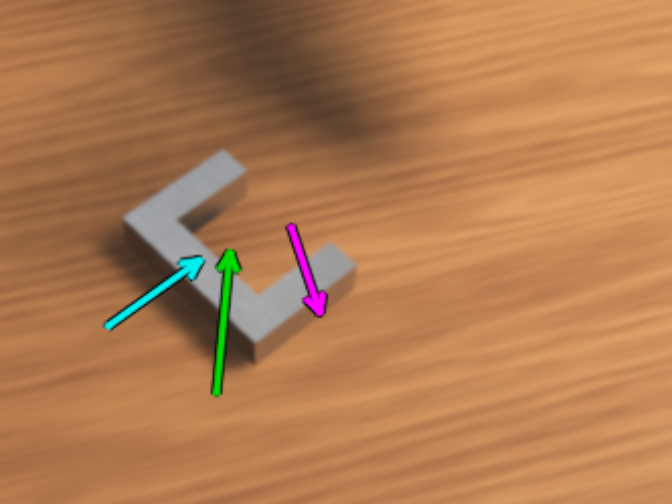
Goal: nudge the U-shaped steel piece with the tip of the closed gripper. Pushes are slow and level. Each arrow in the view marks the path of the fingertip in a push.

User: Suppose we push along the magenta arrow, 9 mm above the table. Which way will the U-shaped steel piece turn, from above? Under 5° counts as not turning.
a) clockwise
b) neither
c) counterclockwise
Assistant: a
